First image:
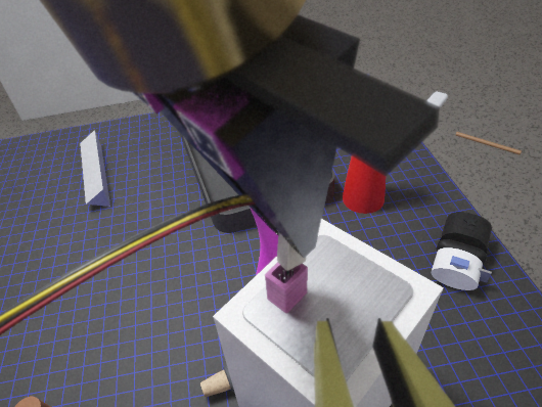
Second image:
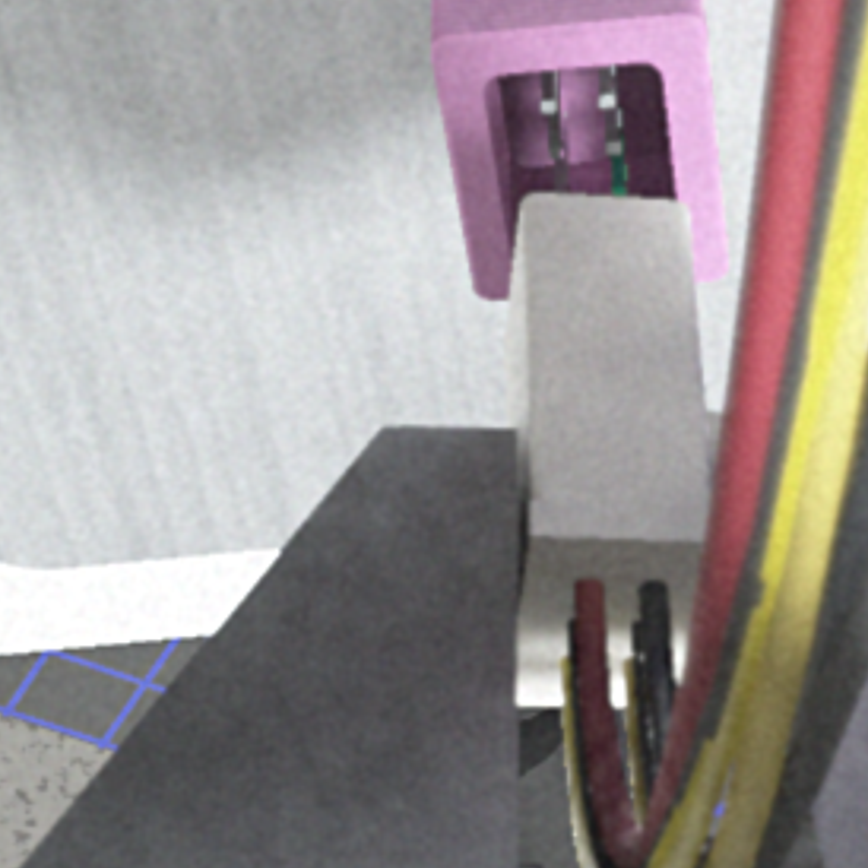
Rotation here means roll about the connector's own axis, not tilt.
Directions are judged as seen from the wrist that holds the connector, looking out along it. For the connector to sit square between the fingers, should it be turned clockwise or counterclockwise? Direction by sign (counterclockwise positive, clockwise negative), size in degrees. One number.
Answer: 4

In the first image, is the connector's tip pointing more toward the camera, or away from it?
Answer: Away

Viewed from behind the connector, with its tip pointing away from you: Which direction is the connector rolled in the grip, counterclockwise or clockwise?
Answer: Clockwise

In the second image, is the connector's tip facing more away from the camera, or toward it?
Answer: Away
